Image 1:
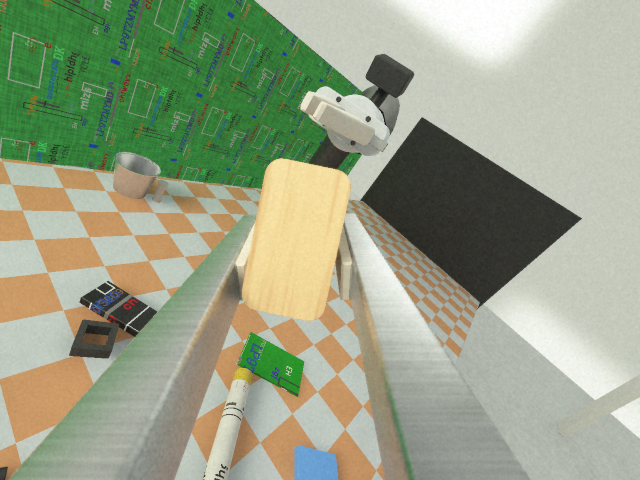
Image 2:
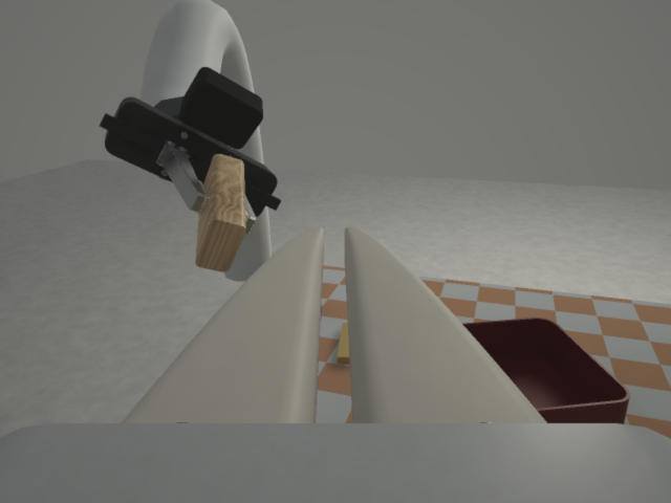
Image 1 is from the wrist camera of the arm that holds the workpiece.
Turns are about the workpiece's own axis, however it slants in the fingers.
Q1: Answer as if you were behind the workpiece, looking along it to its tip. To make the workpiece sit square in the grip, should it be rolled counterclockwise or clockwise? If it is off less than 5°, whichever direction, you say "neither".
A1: Counterclockwise
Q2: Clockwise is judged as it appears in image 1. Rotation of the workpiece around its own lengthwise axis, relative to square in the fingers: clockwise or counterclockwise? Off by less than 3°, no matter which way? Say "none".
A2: Clockwise
